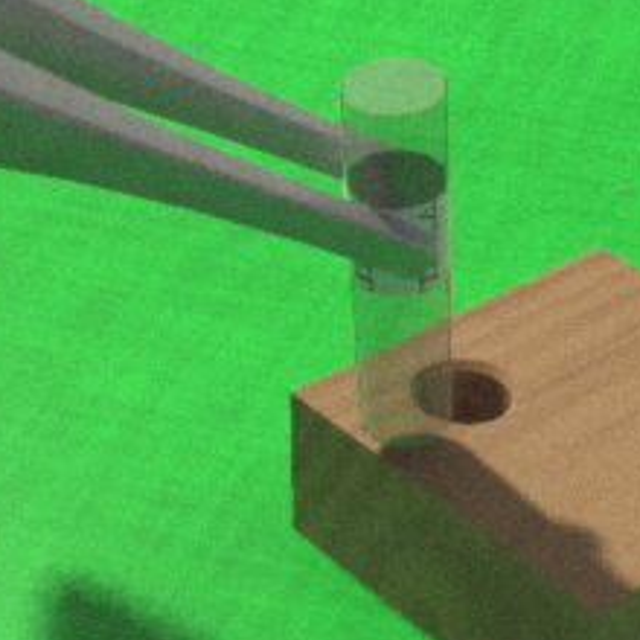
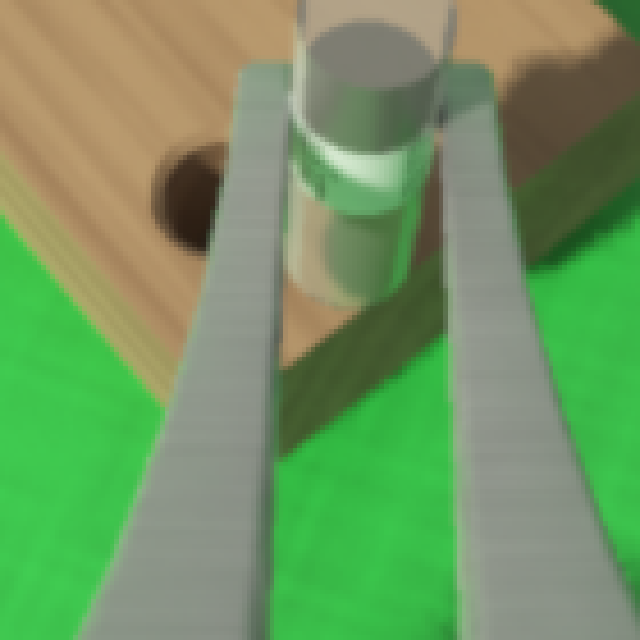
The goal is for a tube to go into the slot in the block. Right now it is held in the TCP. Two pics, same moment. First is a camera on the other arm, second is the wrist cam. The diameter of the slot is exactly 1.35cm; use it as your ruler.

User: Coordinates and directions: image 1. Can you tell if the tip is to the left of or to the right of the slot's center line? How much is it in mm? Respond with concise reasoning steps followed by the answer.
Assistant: Tip at (405, 420), slot at (464, 390)
Gap along the axis ≈ 3.9 mm
Pushed straight in, it lands at (404, 444)
Its miss has a component of 57.6 px to the left
Scale that way ≈ 7.2 px/mm
Offset = 57.6 / 7.2 = 8.0 mm
Final answer: Left, 8.0 mm
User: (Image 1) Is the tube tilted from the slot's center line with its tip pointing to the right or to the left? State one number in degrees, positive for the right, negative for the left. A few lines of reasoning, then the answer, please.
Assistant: Tip at (405, 420)
30 mm back along its center line: (398, 229)
If it were straight, that would be at (411, 222)
The difference has a component of 12.5 px to the left
At about 8.07 px/mm, that's 12.5 / 8.07 = 1.5 mm
Its upper end leans asin(1.5 / 30) = 3° that way, so its tip points to the right
Final answer: 3
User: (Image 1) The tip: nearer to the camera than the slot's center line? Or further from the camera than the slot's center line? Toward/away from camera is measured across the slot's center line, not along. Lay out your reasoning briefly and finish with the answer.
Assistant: Image 1: tip at (405, 420), slot at (464, 390)
Image 2: tip at (347, 253), slot at (225, 192)
Let g be the gap along the axis, d the offset away from image 1's camera, and s the offset to the right in image 1
s ≈ -8.0 mm
In image 1 it looks -4.4 mm out along the axis: 0.82 g + 0.57 d + 0.01 s = -4.4
In image 2 it looks 11.3 mm across the axis (right is positive): -0.98 d + 0.2 s = 11.3
Solving: g = 3.9 mm, d = -13.2 mm
Final answer: Nearer
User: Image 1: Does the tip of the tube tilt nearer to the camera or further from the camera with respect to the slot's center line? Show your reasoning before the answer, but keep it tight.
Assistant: Tip at (405, 420)
30 mm back along its center line: (398, 229)
If it were straight, that would be at (411, 222)
The difference has a component of 7.3 px nearer to the camera
At about 4.21 px/mm, that's 7.3 / 4.21 = 1.7 mm
Its upper end leans asin(1.7 / 30) = 3° that way, so its tip points further from the camera
Final answer: Further
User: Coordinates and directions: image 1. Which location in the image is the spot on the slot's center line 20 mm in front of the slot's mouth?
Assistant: (471, 266)
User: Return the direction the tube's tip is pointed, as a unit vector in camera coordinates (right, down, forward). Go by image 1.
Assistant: [0.03, 0.66, 0.75]
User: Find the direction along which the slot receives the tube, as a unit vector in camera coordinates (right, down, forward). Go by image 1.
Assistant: [-0.02, 0.71, 0.71]
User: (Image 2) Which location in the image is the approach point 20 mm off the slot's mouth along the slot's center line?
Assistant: (213, 98)
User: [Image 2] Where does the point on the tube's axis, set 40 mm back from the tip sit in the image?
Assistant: (370, 71)
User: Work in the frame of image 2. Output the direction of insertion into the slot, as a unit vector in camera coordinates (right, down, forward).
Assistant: [0.00, 0.59, 0.81]
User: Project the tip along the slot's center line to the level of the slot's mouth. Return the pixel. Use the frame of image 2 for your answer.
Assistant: (347, 269)
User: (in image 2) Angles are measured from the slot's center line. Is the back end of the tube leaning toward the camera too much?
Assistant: Yes
